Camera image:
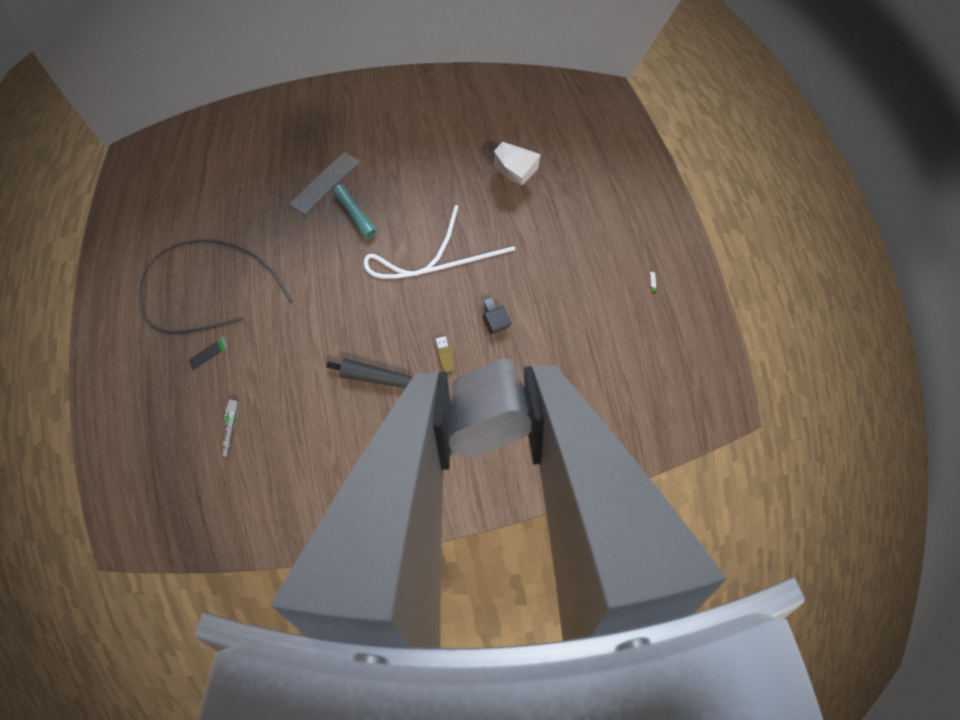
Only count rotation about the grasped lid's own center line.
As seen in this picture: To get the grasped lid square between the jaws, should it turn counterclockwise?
No
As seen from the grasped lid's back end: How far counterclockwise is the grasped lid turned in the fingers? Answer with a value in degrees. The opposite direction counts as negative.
24
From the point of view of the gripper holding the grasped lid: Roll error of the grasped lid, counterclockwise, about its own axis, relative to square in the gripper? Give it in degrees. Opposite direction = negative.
24
